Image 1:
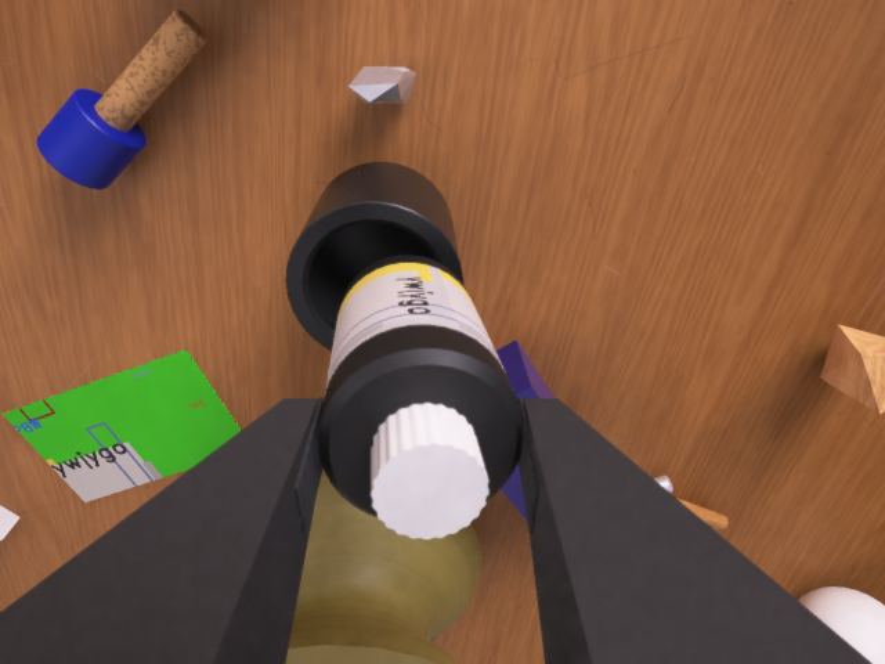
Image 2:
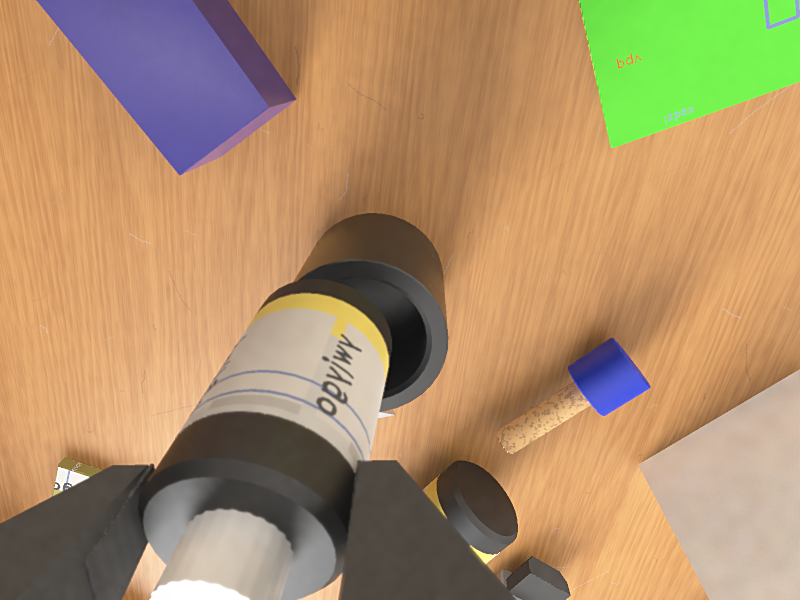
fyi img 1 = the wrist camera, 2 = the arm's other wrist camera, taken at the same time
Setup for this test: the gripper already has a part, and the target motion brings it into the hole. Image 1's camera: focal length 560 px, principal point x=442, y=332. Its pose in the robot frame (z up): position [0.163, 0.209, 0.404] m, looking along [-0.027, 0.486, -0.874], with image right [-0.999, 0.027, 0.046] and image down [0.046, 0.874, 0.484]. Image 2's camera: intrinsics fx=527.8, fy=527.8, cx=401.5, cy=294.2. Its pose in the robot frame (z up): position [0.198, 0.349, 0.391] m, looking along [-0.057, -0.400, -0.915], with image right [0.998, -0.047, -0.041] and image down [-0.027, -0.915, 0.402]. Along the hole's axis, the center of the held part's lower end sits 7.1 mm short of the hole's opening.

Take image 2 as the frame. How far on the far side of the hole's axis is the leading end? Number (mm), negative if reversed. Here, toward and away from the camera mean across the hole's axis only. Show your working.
Image 2: leading end at x=325, y=335, hole at x=360, y=341
Image 1: leading end at x=406, y=317, hole at x=375, y=289
Let g be the gap along the axis, d the offset away from image 2's camera, and s the offset to the right in image 2
s ≈ -10.0 mm
In image 2 it looks 0.5 mm out along the axis: 0.49 g + 0.87 d + 0.06 s = 0.5
In image 1 it looks 6.7 mm out along the axis: 0.42 g - 0.9 d - 0.12 s = 6.7
Solving: g = 7.2 mm, d = -2.8 mm
Answer: -2.8
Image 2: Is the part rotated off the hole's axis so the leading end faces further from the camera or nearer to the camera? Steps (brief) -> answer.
If it were straight, the part would be seen about 30° from end-on
It's seen about 37° from end-on
Its tail end leans 37 - 30 = 7° further from the camera, so its leading end points nearer to the camera
Answer: nearer
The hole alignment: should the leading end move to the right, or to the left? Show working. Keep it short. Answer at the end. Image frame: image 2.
Leading end at x=325, y=335, hole at x=360, y=341
Gap along the axis ≈ 7.1 mm
Pushed straight in, it lands at x=329, y=323
Its miss has a component of 34.9 px to the left
Scale that way ≈ 3.49 px/mm
Offset = 34.9 / 3.49 = 10.0 mm
Answer: right
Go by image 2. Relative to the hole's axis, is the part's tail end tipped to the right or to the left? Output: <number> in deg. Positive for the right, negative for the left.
-2
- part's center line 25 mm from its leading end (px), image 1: x=411, y=355
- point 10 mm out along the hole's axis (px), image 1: x=373, y=304
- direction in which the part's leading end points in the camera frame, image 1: [-0.11, -0.39, 0.91]
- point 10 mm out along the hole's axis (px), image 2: x=356, y=359
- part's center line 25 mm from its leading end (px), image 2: x=300, y=396
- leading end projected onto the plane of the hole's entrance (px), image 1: x=406, y=306
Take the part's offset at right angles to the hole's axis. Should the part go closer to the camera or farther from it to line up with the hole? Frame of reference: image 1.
Closer
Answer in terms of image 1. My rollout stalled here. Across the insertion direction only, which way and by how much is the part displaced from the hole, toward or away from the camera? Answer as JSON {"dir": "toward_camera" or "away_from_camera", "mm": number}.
{"dir": "away_from_camera", "mm": 4.7}
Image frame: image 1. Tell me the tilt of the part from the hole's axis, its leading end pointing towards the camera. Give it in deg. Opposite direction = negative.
-6
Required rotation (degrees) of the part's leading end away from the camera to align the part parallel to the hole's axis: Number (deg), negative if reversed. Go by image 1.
-6
